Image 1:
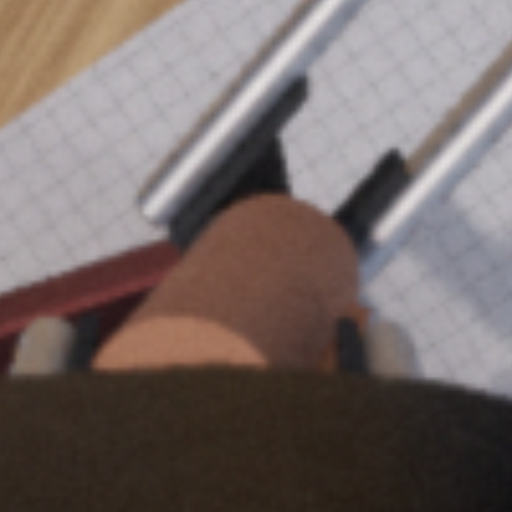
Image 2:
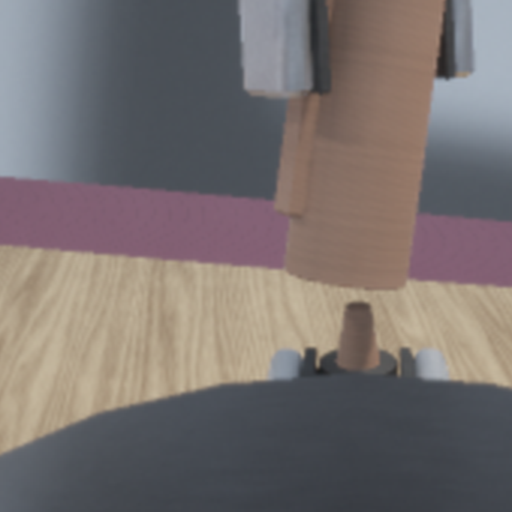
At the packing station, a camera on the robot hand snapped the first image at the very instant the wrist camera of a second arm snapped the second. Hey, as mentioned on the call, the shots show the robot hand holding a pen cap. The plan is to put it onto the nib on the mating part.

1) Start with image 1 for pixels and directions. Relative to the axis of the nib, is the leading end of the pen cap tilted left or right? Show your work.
Leading end at (278, 274)
20 mm back along its center line: (239, 332)
If it were straight, that would be at (284, 322)
The difference has a component of 44.6 px left
At about 10.14 px/mm, that's 44.6 / 10.14 = 4.4 mm
Its rear end leans asin(4.4 / 20) = 13° that way, so its leading end points right
So: right
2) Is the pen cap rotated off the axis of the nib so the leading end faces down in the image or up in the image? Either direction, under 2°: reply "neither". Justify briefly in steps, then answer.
Leading end at (278, 274)
20 mm back along its center line: (239, 332)
If it were straight, that would be at (284, 322)
The difference has a component of 11.5 px down in the image
At about 9.76 px/mm, that's 11.5 / 9.76 = 1.2 mm
Its rear end leans asin(1.2 / 20) = 3° that way, so its leading end points up in the image
So: up
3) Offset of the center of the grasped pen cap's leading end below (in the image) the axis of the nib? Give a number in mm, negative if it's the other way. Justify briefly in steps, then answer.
Leading end at (278, 274), nib at (240, 278)
Gap along the axis ≈ 5.8 mm
Pushed straight on, it lands at (276, 262)
Its miss has a component of 15.7 px up in the image
Scale that way ≈ 8.61 px/mm
Offset = 15.7 / 8.61 = 1.8 mm
So: -1.8
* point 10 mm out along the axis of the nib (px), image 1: (240, 300)
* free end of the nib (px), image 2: (358, 305)
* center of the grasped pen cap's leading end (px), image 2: (344, 278)
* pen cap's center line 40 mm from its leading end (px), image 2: (380, 10)
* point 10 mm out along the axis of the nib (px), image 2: (358, 243)
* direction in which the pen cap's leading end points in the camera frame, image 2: [-0.13, 0.99, 0.08]
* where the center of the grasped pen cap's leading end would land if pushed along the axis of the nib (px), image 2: (344, 315)
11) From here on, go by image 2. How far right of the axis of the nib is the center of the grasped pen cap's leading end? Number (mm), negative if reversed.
-2.0
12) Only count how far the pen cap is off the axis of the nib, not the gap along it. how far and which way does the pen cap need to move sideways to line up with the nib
2.0 mm right
